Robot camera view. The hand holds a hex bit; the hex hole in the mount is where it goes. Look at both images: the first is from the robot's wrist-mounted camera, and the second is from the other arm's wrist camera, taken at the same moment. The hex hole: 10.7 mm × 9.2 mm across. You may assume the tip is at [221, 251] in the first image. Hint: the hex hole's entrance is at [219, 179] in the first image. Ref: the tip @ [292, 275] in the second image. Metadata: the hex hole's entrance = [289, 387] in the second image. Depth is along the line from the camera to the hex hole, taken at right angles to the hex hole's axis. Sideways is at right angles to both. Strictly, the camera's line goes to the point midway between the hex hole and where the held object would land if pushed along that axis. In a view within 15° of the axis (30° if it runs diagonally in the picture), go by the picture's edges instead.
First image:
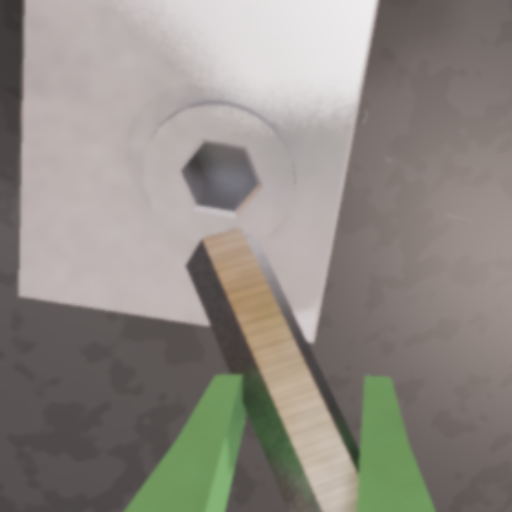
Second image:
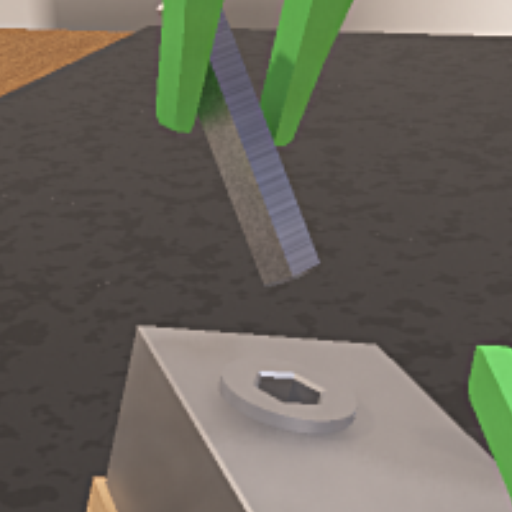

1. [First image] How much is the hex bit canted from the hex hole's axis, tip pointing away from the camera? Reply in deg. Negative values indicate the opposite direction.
-19

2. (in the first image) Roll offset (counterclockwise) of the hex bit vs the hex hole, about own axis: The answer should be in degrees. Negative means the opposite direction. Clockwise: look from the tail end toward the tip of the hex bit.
13

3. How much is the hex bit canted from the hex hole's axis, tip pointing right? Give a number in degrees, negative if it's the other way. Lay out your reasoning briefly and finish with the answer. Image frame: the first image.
Tip at [221, 251]
30 mm back along its center line: [312, 451]
If it were straight, that would be at [187, 377]
The difference has a component of 148.0 px right
At about 9.73 px/mm, that's 148.0 / 9.73 = 15.2 mm
Its tail end leans asin(15.2 / 30) = 30° that way, so its tip points left
=> -30

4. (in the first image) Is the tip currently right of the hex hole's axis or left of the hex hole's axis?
Right
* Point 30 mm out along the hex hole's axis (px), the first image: [188, 272]
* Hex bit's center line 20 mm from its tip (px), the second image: [242, 146]
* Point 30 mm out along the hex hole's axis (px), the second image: [339, 194]
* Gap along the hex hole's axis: 16.4 mm
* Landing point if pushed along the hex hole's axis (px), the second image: [266, 377]
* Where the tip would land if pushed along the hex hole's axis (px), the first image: [234, 203]

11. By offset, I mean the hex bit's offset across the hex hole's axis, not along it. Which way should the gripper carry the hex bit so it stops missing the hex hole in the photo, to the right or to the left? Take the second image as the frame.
It should carry it to the right.

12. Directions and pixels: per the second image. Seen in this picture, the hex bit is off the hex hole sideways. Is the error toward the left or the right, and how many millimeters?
Toward the left, 3.6 mm
